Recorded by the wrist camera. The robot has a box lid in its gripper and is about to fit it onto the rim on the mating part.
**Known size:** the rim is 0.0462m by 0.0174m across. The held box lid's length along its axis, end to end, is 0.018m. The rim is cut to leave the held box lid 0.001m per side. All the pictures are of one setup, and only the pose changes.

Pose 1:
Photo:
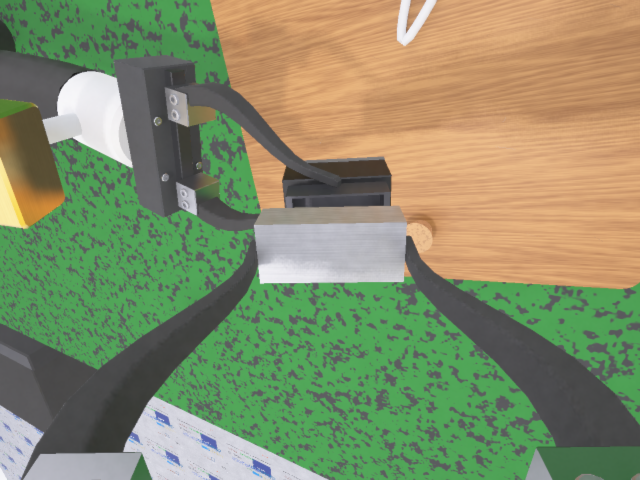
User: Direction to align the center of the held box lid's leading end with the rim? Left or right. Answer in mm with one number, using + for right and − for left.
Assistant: 3.4
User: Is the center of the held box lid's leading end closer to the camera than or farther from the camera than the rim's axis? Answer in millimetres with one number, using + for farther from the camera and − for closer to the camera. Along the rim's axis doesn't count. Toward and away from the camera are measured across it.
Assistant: -2.9
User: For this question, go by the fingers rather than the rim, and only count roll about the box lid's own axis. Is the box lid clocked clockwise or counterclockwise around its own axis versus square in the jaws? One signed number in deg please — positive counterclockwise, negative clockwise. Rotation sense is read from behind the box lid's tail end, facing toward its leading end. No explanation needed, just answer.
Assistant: 0
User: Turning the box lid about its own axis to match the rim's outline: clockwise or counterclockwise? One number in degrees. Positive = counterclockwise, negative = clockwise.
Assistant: 1

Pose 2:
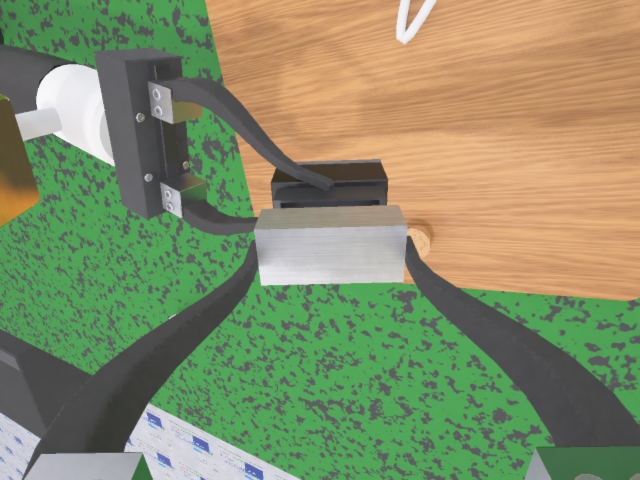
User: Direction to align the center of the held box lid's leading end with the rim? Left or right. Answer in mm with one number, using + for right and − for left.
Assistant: 0.0
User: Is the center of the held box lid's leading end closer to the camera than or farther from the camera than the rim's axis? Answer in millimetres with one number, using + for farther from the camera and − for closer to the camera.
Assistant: 0.0
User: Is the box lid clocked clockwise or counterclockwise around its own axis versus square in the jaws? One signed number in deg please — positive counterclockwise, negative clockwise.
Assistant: 0
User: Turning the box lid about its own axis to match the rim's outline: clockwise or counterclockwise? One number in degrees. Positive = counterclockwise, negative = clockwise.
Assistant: 0

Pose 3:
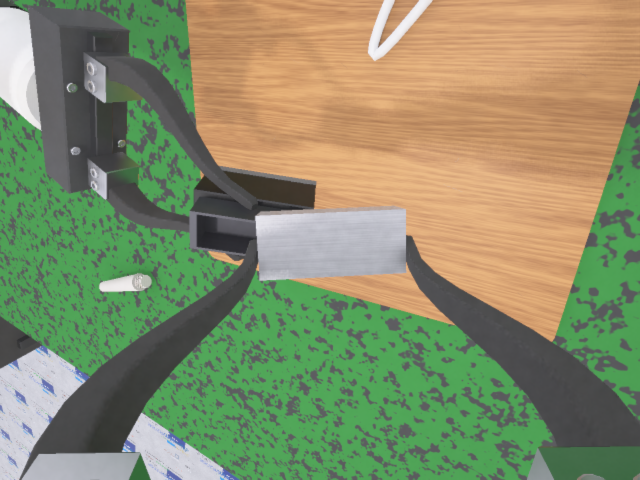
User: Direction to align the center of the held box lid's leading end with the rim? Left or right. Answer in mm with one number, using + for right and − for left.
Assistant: -32.1
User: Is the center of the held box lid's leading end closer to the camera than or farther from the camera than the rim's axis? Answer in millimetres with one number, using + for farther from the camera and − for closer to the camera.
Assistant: -10.8
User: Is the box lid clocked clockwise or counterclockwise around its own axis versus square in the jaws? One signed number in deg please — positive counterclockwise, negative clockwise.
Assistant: 1
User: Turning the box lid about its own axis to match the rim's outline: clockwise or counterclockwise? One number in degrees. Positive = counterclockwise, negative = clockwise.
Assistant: -11

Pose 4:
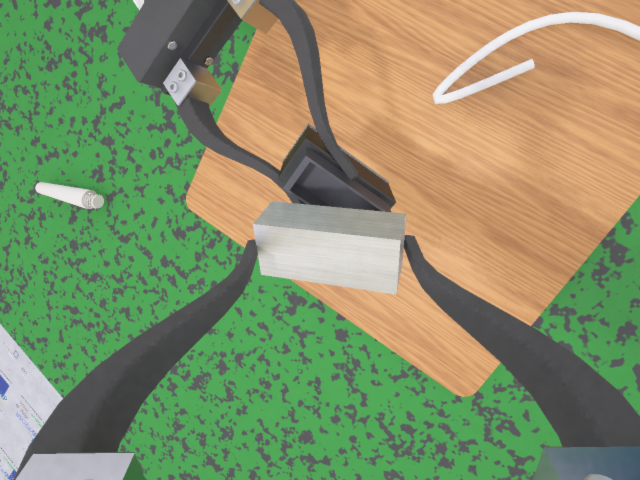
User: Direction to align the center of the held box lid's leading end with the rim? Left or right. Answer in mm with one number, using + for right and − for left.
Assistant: 1.6
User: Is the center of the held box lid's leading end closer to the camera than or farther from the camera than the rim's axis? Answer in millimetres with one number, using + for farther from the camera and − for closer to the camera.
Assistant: 3.3
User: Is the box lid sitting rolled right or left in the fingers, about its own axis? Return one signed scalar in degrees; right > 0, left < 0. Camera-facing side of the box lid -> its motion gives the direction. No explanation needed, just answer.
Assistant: -1
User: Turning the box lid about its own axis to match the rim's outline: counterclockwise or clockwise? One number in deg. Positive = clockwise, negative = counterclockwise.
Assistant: 37

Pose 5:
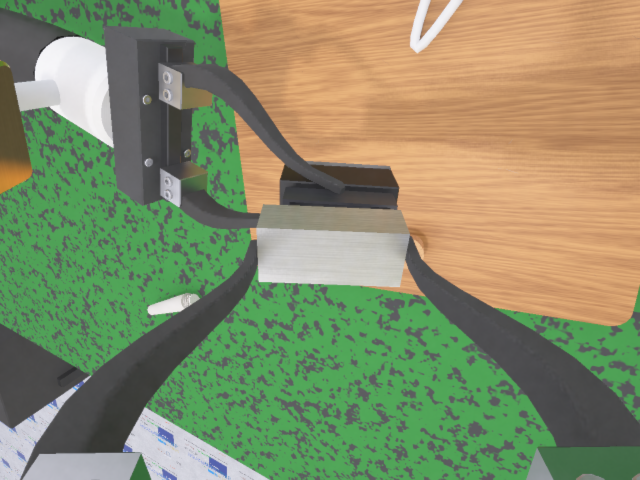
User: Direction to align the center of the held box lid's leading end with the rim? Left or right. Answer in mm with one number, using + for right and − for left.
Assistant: 3.4
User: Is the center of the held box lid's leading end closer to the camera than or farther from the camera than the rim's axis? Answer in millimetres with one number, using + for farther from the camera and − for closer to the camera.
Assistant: -0.5
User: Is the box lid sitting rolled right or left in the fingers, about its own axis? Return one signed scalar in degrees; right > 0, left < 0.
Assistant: 5
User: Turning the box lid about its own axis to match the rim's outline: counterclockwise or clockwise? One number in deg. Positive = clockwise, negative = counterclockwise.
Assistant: 1

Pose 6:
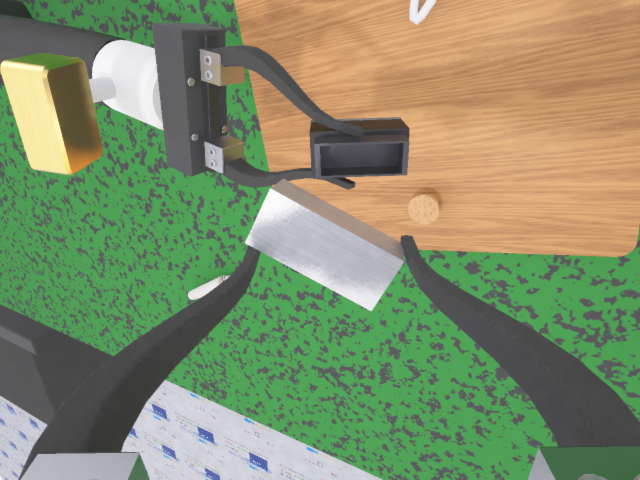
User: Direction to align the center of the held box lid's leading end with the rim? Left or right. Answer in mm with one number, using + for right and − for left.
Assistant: 18.2
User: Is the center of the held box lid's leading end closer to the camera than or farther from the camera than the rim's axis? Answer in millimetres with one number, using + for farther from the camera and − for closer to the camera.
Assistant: 10.9
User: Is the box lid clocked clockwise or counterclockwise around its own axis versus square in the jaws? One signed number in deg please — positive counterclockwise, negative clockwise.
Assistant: -29
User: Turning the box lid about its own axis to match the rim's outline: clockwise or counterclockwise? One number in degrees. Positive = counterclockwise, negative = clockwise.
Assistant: 28

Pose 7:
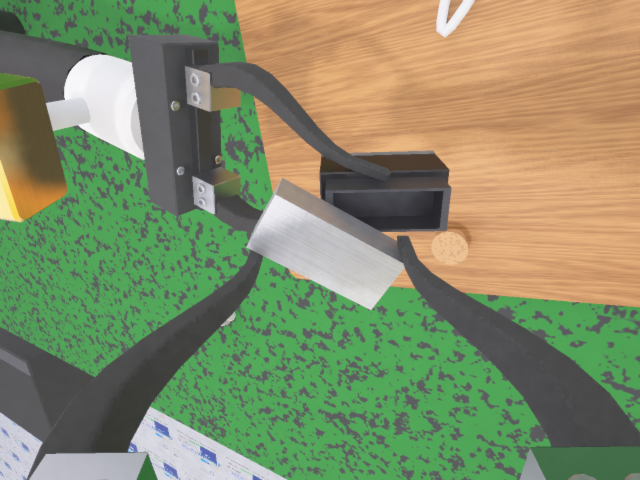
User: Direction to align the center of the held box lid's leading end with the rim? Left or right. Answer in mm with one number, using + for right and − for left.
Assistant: 23.5
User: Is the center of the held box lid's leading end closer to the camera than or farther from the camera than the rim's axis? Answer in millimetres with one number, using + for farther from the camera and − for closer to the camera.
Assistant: 5.6
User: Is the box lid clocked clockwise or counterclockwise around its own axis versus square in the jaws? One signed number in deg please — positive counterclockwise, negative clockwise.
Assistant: -32
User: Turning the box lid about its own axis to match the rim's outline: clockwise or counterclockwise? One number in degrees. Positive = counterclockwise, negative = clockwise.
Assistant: 32

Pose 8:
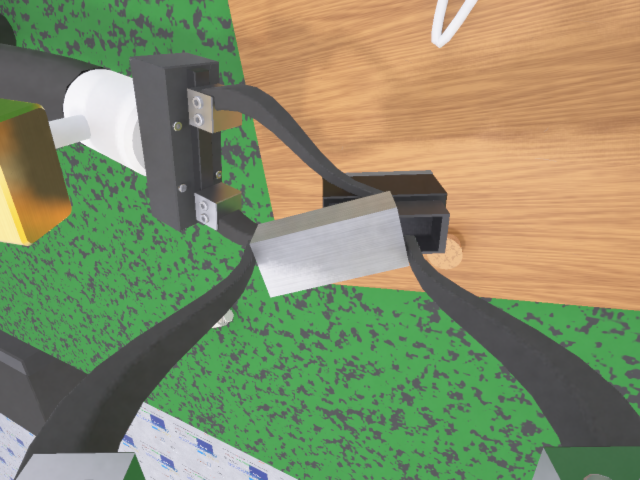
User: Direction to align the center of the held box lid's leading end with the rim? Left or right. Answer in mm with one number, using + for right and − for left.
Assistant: 22.1
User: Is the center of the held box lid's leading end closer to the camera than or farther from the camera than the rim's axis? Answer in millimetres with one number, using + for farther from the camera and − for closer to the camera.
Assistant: -6.1
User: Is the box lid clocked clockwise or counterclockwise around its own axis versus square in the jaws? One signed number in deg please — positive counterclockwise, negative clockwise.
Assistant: 14
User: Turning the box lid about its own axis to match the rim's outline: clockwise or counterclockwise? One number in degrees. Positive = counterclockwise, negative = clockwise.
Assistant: -14
